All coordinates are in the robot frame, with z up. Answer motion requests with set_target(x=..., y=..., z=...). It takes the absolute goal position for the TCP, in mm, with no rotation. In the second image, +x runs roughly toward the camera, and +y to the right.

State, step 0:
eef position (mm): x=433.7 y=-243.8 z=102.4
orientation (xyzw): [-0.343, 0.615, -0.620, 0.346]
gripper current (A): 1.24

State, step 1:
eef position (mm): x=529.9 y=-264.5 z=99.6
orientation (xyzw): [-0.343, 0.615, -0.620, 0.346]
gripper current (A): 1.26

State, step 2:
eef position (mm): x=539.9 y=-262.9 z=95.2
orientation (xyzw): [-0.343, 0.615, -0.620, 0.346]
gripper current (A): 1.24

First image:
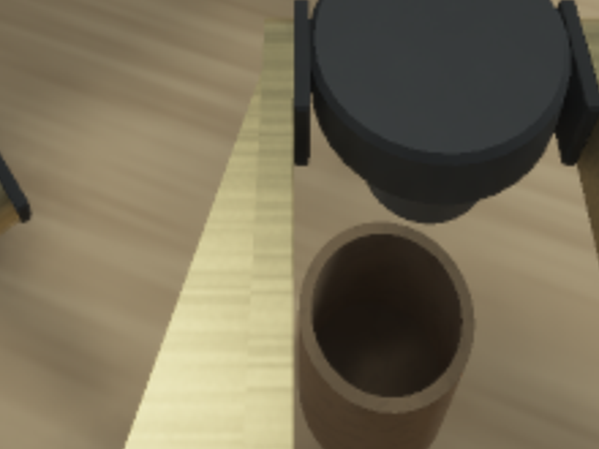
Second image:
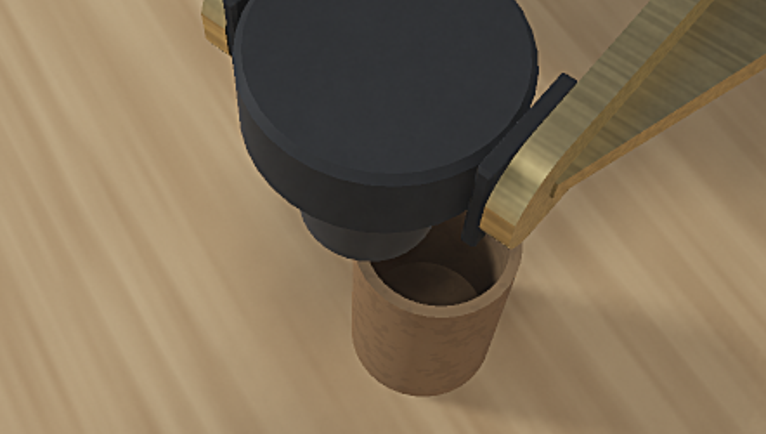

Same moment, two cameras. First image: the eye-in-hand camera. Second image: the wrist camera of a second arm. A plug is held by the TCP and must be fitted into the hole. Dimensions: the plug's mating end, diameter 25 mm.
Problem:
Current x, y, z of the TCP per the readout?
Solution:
x=539.9 y=-262.9 z=95.2

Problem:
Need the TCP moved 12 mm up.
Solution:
set_target(x=539.9, y=-262.9, z=107.2)

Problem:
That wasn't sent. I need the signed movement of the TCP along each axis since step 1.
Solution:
x=10.0 y=1.6 z=-4.4
